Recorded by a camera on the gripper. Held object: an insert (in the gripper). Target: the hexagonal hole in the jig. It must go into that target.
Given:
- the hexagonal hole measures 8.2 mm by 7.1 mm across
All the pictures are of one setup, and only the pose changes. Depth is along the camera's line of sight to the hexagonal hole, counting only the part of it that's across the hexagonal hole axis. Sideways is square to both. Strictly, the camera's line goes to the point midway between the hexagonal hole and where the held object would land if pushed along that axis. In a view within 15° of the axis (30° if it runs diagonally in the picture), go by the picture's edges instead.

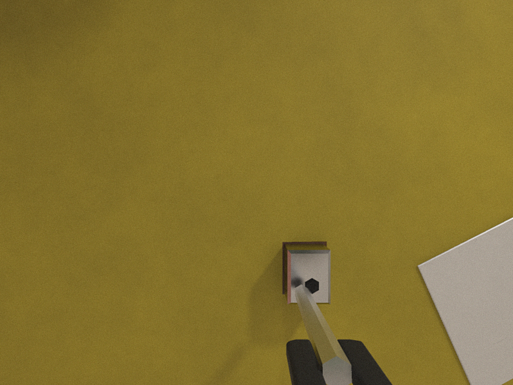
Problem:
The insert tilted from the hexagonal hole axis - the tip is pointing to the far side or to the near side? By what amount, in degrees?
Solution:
8 deg to the far side
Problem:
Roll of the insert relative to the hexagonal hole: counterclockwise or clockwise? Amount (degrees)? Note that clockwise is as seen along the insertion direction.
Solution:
0 deg
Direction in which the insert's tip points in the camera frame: [0.06, 0.12, 0.99]

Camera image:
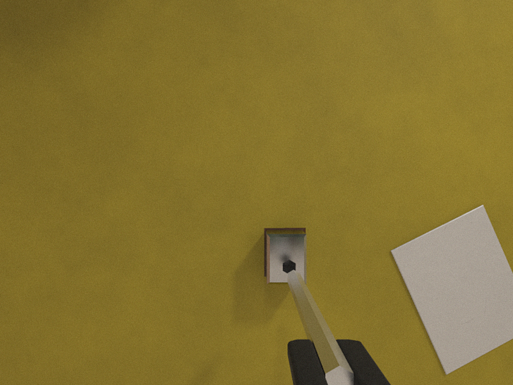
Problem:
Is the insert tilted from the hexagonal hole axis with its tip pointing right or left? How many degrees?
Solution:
0 deg
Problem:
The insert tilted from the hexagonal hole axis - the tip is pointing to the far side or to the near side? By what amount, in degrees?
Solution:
0 deg
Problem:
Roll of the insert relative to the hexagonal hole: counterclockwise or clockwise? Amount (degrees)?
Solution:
0 deg
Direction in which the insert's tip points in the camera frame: [0.00, 0.00, 1.00]

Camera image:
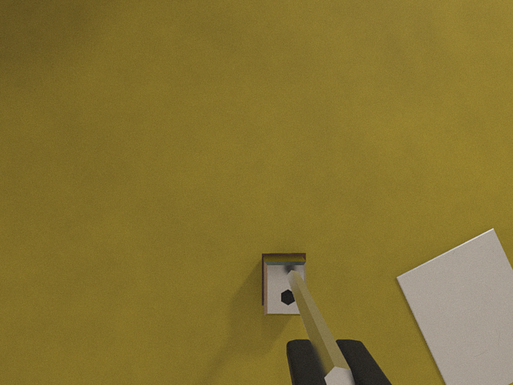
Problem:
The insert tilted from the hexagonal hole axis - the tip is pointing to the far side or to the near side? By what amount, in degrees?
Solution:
2 deg to the near side
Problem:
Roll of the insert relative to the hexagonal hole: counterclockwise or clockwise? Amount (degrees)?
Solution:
18 deg counterclockwise
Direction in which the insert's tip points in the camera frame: [0.00, 0.00, 1.00]

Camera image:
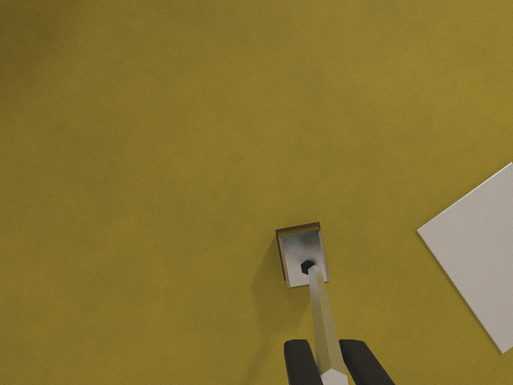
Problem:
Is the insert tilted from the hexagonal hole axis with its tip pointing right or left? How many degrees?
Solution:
6 deg right
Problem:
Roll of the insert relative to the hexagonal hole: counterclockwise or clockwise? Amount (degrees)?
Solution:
1 deg clockwise
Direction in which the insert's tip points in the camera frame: [0.15, -0.04, 0.99]
